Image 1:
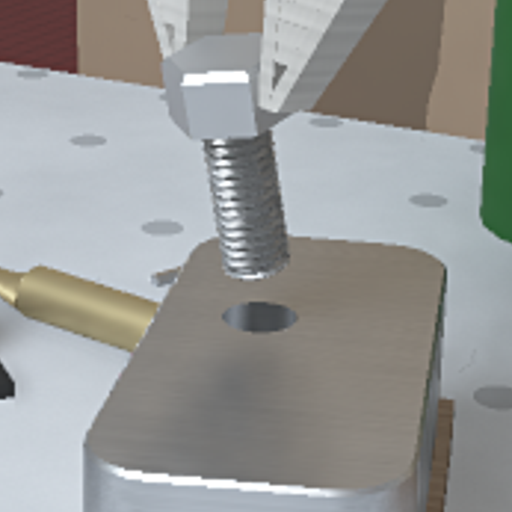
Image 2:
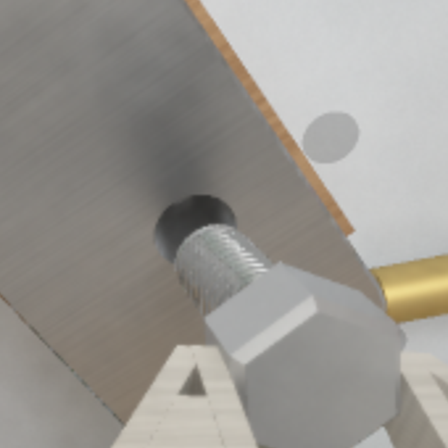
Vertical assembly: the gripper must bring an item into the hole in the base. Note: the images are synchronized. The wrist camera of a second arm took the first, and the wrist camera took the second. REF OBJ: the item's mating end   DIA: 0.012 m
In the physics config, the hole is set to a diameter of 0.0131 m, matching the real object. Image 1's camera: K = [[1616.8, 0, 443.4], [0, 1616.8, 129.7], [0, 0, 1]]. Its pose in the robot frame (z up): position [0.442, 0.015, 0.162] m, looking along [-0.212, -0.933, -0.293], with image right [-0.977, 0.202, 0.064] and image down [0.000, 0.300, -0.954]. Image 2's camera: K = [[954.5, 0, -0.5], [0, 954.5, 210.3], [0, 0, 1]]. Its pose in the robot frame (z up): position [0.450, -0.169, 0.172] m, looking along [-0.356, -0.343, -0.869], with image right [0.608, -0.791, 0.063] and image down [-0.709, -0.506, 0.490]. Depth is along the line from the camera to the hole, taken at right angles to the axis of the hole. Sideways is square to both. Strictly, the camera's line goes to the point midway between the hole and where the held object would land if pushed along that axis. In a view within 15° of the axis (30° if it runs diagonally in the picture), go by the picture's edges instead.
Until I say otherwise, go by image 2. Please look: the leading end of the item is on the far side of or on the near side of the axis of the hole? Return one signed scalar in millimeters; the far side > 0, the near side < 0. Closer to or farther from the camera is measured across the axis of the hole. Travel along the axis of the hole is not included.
-0.9
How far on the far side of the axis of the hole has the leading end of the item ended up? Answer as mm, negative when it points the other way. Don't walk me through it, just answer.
-0.9
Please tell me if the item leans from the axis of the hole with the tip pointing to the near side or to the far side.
far side
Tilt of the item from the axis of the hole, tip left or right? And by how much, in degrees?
6 degrees left
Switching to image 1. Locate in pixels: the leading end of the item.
[257, 263]
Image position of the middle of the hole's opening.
[260, 317]
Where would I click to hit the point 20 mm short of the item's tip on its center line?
[241, 160]
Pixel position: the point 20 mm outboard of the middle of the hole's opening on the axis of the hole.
[263, 209]
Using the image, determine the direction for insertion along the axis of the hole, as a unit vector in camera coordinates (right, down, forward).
[-0.06, 0.95, 0.29]
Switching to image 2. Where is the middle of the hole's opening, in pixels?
[195, 231]
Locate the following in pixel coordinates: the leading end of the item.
[213, 261]
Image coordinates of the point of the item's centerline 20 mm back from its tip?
[259, 316]
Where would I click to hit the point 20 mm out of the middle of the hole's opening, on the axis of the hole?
[230, 304]
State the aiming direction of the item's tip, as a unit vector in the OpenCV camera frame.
[-0.08, -0.30, 0.95]
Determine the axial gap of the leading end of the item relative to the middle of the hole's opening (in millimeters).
10.3
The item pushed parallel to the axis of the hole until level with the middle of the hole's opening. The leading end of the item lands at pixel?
[196, 225]
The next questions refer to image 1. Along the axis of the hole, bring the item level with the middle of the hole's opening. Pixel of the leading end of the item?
[255, 318]
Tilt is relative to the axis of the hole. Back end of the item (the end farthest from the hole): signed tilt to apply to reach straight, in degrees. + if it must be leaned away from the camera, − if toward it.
7°
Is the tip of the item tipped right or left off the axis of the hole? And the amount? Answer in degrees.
9 degrees right
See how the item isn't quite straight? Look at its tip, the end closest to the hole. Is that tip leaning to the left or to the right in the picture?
Right
